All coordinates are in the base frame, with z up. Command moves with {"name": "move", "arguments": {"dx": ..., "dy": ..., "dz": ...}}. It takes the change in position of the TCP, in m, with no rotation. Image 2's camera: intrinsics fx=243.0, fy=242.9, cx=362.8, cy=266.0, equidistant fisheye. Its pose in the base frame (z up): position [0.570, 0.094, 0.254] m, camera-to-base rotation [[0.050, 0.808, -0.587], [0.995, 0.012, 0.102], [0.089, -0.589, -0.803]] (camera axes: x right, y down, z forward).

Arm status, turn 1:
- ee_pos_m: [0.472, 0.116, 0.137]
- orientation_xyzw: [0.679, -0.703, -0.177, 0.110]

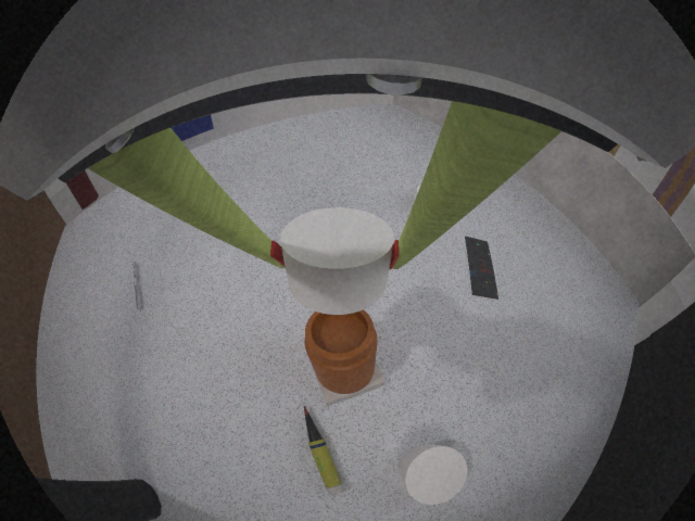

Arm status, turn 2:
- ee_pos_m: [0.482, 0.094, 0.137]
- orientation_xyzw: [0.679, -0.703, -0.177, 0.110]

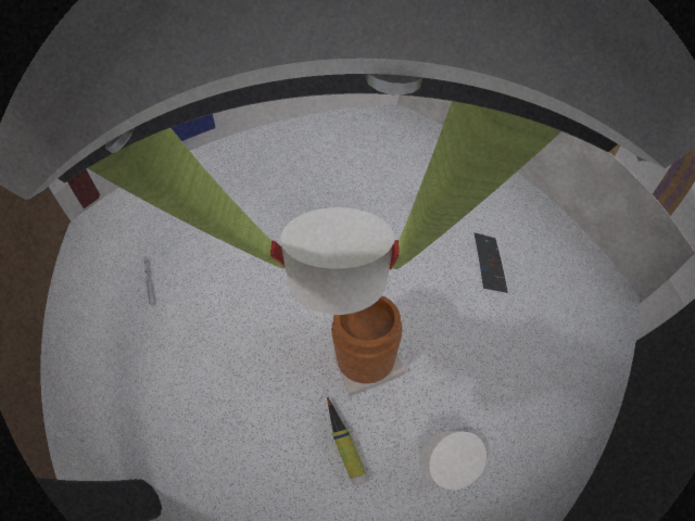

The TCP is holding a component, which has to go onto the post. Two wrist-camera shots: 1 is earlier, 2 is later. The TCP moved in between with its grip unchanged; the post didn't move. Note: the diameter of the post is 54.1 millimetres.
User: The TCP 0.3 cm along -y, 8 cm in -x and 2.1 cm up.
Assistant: {"name": "move", "arguments": {"dx": -0.080, "dy": -0.003, "dz": 0.021}}
